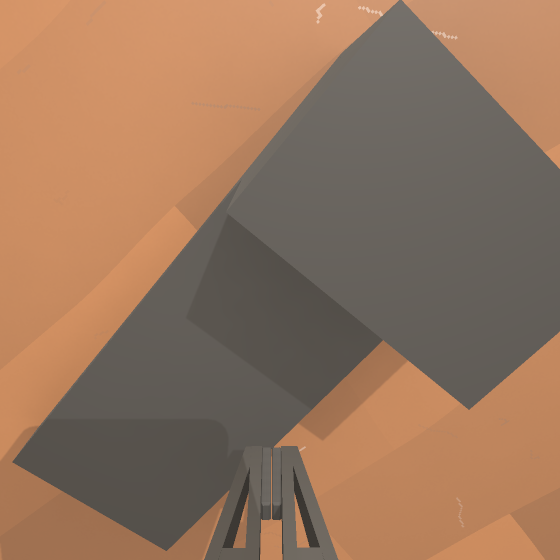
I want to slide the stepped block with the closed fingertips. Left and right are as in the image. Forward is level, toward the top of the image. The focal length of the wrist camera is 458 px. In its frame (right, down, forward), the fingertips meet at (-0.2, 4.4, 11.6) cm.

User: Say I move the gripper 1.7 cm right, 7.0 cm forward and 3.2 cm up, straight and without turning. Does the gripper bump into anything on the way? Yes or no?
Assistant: Yes

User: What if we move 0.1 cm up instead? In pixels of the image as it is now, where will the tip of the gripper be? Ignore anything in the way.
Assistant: (271, 457)

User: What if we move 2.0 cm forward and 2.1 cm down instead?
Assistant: (271, 344)

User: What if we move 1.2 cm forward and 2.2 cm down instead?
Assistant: (271, 369)

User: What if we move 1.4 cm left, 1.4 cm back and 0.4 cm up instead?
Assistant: (215, 511)

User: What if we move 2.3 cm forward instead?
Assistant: (271, 376)
